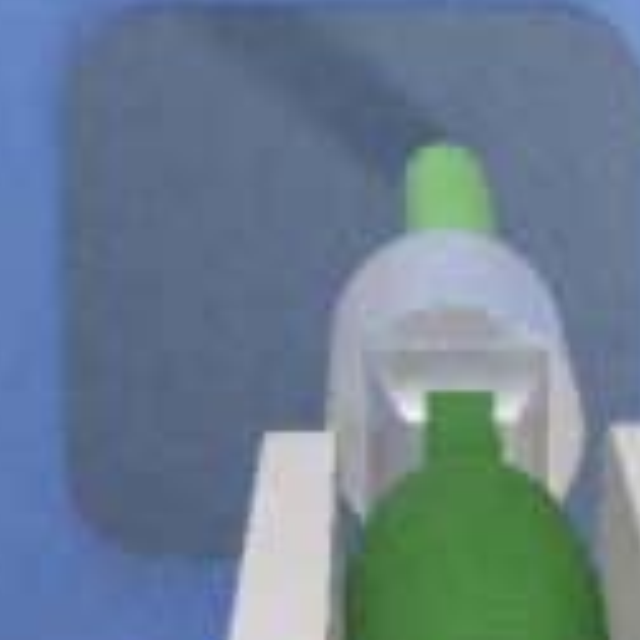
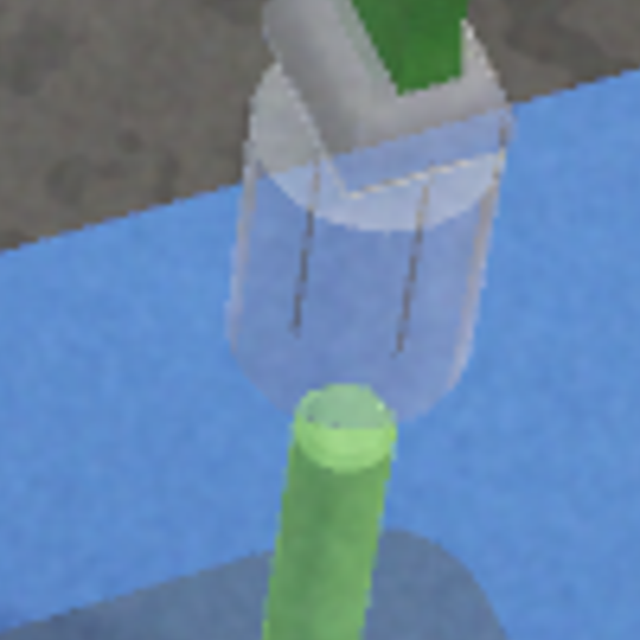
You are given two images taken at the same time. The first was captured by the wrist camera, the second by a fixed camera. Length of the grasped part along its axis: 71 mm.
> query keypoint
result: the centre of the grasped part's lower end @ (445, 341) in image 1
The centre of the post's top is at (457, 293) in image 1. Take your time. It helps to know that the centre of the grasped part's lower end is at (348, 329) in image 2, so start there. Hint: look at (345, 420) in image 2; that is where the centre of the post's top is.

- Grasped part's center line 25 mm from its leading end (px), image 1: (455, 444)
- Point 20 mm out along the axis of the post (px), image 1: (465, 365)
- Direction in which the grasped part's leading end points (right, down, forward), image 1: [0.00, -0.15, 0.99]
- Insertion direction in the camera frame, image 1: [0.00, -0.15, 0.99]
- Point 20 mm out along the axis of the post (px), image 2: (373, 246)
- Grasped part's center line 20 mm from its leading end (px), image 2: (376, 145)
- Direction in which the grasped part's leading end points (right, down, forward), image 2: [-0.04, 0.58, 0.81]
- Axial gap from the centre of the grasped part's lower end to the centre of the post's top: 12 mm
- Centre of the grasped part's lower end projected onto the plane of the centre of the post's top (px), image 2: (332, 430)
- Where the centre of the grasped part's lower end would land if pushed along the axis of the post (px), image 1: (441, 300)
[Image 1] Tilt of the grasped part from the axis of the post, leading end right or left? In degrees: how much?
0°
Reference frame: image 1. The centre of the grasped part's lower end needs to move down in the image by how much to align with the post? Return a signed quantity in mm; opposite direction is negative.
0
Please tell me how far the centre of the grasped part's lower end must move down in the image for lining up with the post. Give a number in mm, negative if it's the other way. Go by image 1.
0
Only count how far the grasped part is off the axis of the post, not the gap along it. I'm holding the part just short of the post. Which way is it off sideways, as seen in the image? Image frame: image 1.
Left.
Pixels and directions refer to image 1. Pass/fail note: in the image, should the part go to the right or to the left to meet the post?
To the right
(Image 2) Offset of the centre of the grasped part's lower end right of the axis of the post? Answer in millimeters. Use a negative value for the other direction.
-1
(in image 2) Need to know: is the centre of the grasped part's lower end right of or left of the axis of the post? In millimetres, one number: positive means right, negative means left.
-1
